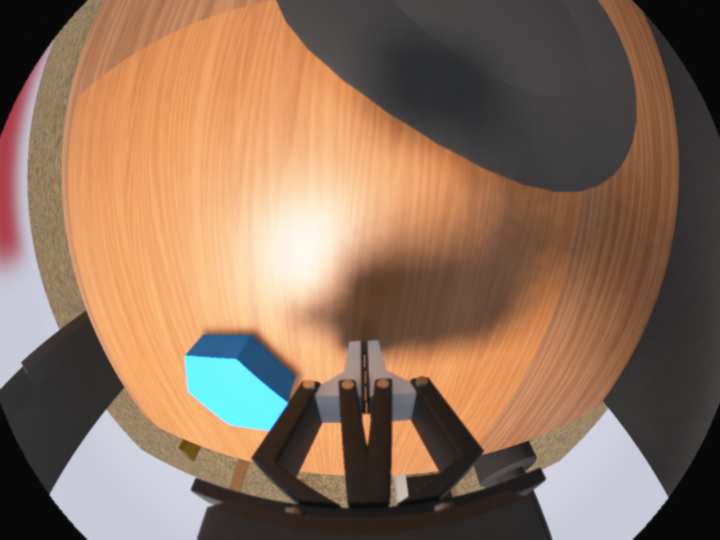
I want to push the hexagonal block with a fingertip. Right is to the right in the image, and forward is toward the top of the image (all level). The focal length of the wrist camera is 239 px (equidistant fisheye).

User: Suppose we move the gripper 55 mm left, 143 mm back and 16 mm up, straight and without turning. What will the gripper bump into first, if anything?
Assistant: Nothing

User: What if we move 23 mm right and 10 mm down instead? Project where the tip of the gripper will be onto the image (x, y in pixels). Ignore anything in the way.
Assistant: [404, 343]

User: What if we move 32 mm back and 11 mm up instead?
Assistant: [364, 409]

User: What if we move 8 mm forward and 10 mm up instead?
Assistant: [365, 355]

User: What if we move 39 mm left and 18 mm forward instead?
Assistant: [284, 324]

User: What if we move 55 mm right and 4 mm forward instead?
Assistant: [467, 343]
